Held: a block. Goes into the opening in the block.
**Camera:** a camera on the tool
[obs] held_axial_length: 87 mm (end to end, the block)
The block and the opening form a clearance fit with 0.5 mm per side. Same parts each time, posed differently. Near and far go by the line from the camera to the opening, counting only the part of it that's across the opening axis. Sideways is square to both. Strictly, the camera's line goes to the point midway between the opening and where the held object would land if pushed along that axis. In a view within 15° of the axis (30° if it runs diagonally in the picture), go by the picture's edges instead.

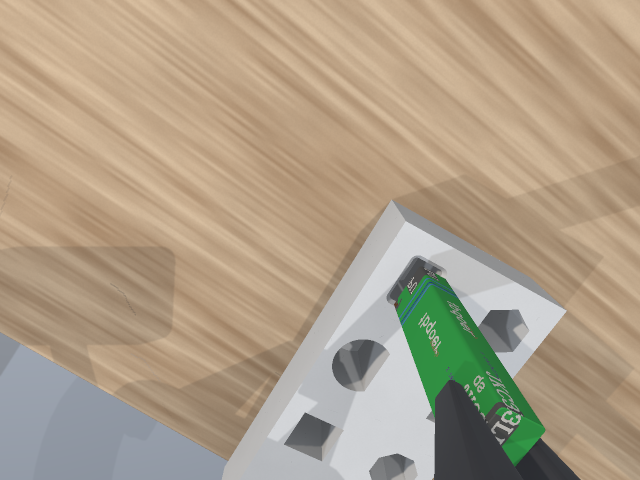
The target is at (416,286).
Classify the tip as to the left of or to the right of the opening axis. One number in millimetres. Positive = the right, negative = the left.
0

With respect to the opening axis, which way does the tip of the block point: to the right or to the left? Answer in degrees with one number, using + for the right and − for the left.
0

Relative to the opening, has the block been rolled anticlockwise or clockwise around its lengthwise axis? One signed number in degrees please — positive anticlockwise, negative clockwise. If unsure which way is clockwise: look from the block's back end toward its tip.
0

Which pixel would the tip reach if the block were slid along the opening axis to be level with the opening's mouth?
(416,286)

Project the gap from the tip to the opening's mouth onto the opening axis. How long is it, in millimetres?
7 mm

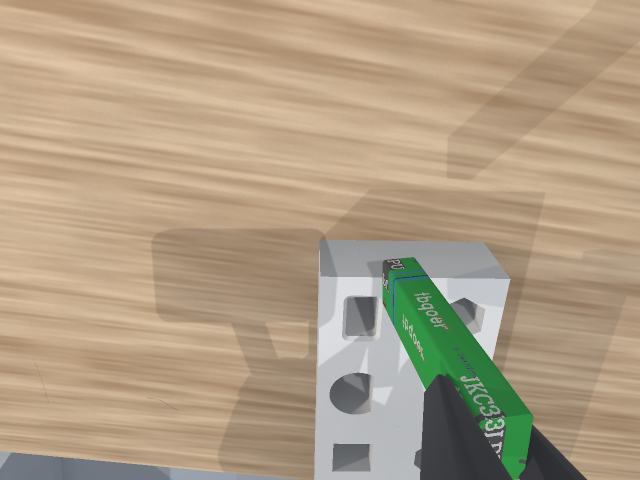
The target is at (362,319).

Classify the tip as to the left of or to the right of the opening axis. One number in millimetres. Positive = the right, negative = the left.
+19

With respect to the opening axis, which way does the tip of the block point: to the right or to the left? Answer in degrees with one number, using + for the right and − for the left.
-7

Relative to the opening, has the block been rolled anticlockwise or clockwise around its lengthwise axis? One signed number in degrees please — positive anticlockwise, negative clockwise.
+4

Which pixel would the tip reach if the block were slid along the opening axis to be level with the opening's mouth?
(393,265)

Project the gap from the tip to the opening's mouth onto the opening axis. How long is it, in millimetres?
13 mm

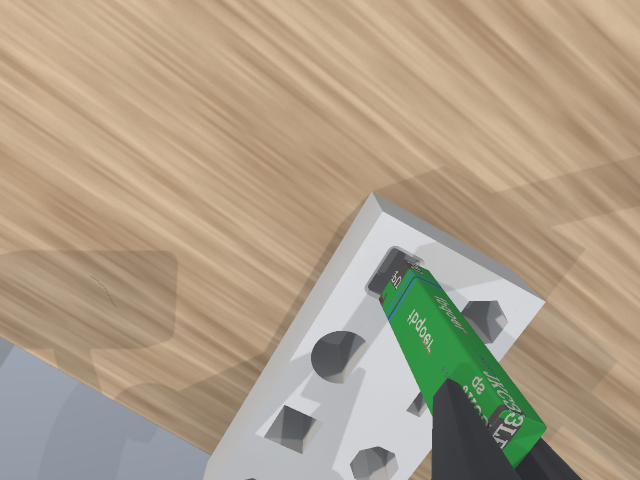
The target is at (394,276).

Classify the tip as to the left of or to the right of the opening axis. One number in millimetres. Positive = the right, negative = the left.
+2

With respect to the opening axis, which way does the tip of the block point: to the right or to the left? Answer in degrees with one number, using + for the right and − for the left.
-3

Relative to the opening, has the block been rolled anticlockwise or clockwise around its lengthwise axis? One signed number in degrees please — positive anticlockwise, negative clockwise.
+2

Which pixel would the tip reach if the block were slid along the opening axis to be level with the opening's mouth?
(400,278)

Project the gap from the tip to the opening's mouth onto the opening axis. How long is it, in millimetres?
8 mm

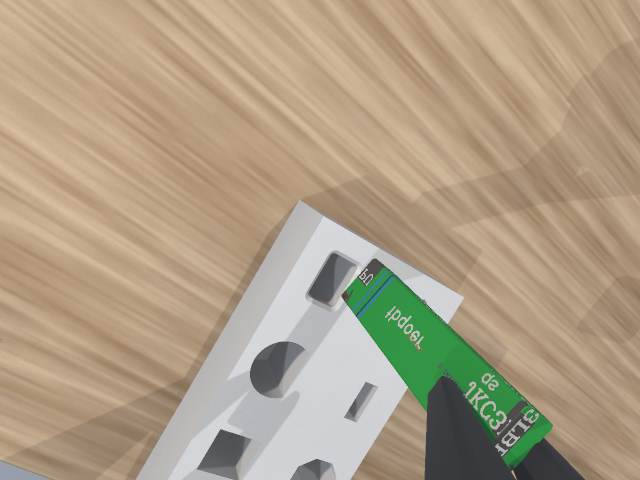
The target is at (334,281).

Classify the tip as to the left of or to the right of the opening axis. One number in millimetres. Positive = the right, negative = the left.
+9

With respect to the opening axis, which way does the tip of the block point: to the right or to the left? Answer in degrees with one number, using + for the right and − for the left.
0

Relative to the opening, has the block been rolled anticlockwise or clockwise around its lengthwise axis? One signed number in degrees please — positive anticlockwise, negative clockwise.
-9

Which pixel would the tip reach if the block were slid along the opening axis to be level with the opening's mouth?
(354,273)

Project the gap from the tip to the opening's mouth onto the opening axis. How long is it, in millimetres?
15 mm

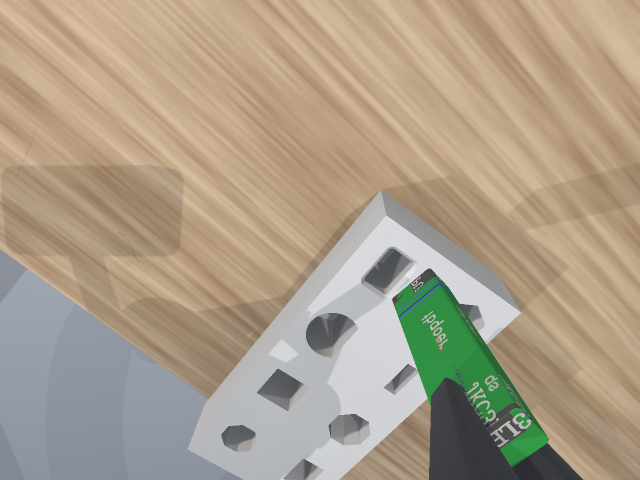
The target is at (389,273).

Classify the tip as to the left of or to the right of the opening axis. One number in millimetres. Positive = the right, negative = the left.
+11

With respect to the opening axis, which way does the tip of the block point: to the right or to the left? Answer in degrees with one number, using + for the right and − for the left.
-5

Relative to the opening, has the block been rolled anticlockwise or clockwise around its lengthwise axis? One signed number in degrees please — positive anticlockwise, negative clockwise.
-10

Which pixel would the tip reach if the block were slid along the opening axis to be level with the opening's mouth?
(411,263)

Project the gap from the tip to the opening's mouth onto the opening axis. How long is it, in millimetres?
28 mm

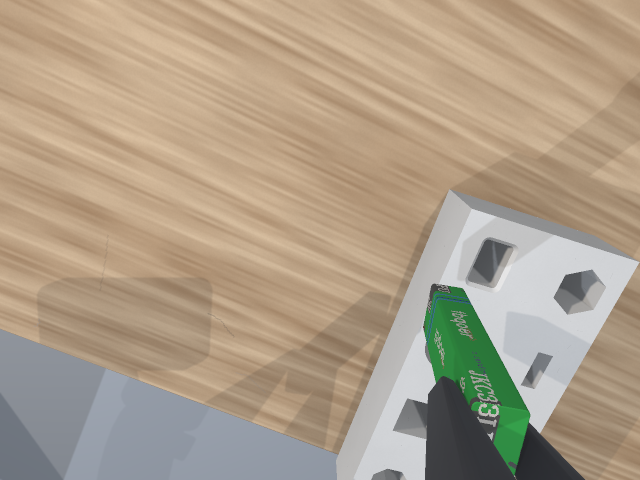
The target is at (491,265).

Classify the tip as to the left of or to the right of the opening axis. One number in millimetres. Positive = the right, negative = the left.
-27

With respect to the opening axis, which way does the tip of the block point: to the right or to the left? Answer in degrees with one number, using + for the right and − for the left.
+7

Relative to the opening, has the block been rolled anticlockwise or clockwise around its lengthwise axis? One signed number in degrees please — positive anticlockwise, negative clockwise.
+11

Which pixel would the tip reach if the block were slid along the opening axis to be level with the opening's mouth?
(430,285)

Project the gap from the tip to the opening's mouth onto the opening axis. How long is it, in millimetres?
24 mm

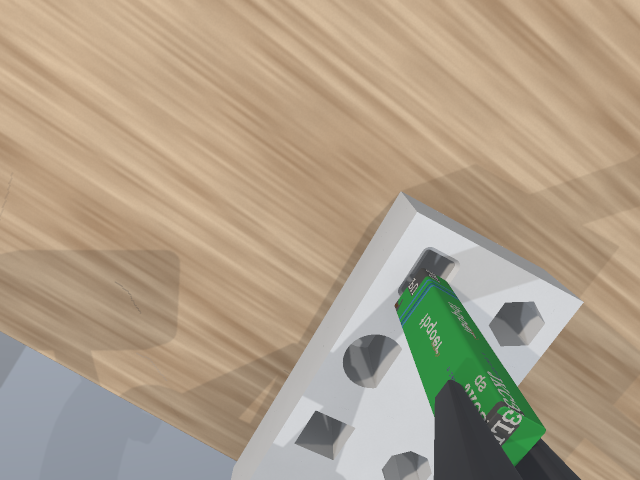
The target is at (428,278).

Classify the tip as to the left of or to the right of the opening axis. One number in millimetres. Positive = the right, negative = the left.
-6

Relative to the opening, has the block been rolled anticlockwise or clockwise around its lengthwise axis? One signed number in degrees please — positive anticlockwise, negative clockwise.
-3

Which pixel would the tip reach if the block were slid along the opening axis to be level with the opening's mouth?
(419,291)

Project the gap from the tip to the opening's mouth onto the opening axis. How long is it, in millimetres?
3 mm

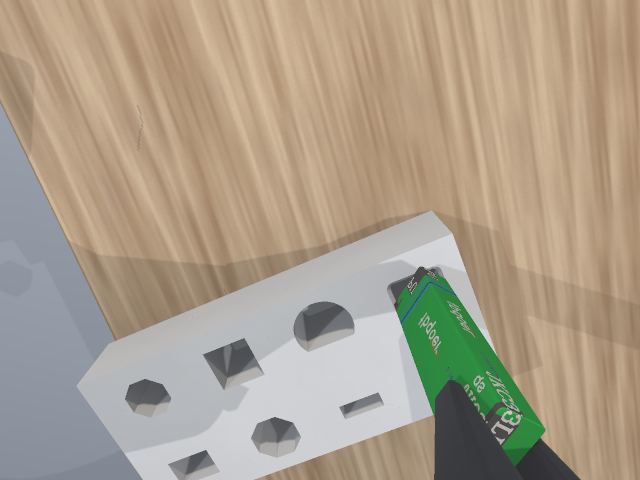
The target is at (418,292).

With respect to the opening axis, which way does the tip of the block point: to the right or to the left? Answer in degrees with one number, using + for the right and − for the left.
0

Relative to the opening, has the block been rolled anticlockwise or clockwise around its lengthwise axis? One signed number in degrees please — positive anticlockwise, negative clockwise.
+37

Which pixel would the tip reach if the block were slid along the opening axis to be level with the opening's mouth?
(414,282)

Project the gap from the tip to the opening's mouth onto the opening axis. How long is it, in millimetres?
10 mm
